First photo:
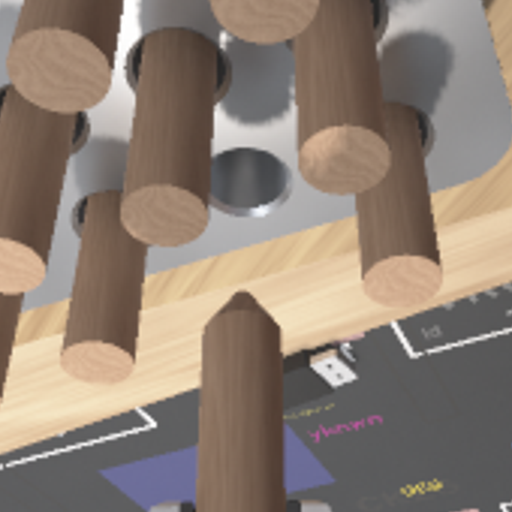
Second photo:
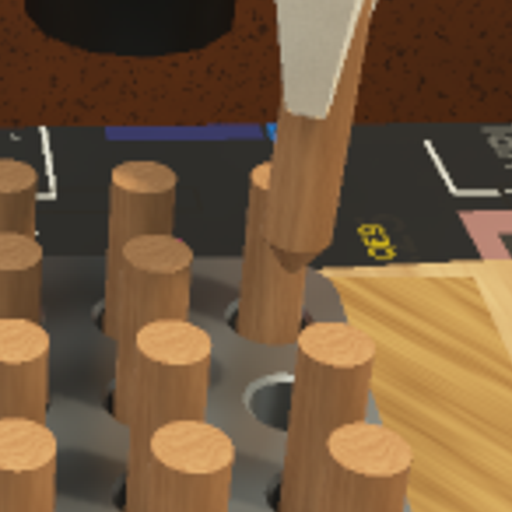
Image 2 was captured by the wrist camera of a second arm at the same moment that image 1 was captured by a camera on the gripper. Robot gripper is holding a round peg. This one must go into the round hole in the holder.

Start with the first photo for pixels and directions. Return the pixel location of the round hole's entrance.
x=245, y=183

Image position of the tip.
x=242, y=296

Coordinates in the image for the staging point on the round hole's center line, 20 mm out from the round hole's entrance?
x=244, y=266

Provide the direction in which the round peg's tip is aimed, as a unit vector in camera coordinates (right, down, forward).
[-0.03, -0.79, 0.62]

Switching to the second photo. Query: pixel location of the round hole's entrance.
x=291, y=402

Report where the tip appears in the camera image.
x=290, y=268

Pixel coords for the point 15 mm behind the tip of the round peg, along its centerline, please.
x=302, y=196

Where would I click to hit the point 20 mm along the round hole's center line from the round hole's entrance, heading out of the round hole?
x=301, y=313

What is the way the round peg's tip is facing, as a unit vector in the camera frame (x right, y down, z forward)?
[-0.03, 0.88, 0.47]

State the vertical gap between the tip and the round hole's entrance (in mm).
28.9

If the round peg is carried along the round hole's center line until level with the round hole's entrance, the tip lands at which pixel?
x=276, y=398

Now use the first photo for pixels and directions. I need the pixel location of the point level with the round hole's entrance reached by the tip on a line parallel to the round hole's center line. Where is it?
x=245, y=172

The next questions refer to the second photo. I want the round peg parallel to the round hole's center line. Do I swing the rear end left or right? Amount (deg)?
2° left

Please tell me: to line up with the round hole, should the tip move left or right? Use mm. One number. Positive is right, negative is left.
2.7

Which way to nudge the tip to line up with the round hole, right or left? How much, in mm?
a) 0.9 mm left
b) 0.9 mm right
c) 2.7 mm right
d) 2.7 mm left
c
